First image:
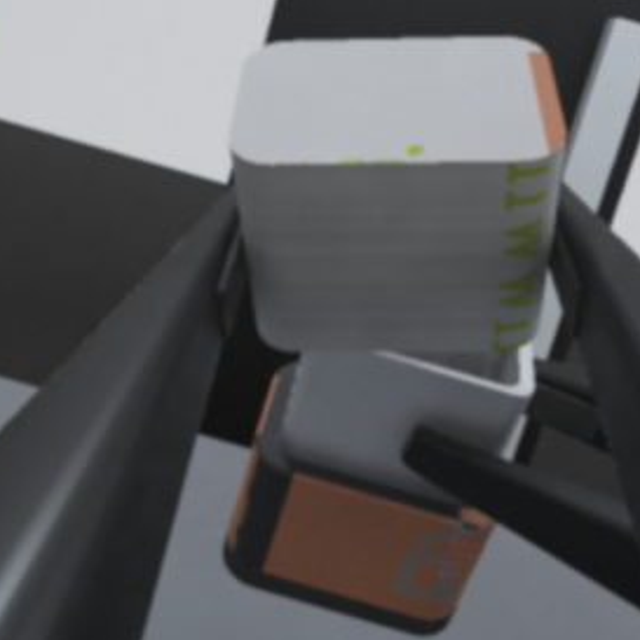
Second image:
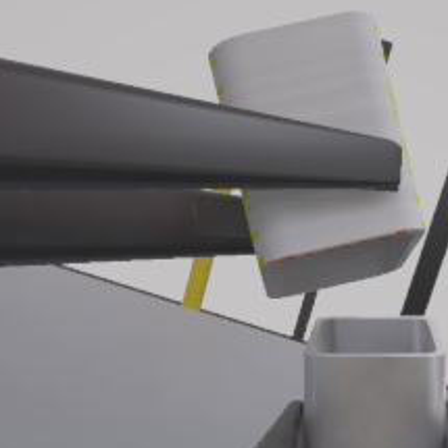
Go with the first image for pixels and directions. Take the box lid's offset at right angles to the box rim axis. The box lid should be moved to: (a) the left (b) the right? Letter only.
b

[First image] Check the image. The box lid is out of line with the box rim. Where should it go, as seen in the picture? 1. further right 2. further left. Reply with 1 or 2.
1

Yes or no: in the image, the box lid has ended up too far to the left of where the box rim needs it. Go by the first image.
Yes

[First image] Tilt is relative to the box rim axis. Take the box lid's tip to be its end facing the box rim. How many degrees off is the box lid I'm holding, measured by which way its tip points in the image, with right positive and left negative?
13°

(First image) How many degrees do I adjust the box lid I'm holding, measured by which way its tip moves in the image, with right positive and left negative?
-13°

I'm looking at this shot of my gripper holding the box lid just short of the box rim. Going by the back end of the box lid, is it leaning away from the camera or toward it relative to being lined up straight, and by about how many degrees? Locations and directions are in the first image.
Toward the camera, 16°

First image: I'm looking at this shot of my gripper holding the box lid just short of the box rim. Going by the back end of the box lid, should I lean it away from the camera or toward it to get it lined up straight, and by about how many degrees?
Away from the camera, 16°

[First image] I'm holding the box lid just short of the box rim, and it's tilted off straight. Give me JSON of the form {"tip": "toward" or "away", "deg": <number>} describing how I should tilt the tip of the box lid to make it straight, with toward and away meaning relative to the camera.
{"tip": "toward", "deg": 16}

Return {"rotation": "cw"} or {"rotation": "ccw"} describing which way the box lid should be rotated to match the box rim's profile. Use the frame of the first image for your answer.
{"rotation": "cw"}

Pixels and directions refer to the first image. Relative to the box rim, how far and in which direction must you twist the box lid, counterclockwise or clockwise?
Twist it 7° clockwise.

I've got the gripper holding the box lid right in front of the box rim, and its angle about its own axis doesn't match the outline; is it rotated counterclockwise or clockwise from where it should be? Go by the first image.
It's rotated 7° counterclockwise from where it should be.

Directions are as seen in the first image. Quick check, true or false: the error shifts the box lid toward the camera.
True
